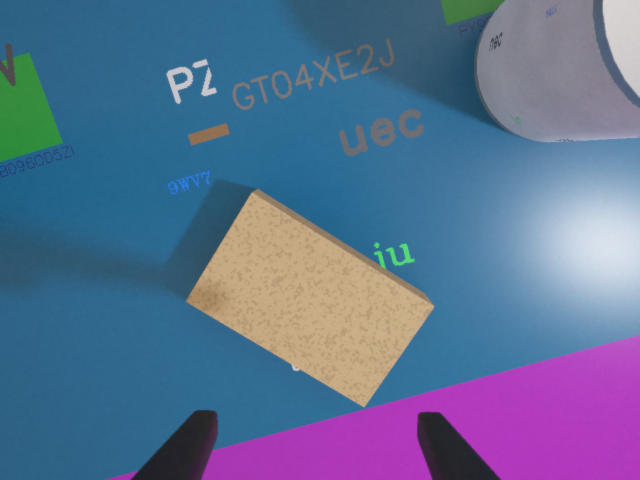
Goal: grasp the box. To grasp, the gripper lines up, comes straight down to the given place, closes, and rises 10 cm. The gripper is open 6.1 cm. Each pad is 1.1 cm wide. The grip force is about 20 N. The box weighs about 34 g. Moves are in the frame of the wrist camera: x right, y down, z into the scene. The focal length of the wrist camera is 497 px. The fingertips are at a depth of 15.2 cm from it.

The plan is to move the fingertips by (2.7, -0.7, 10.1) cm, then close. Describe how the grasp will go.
A finger hits the box on the way in.
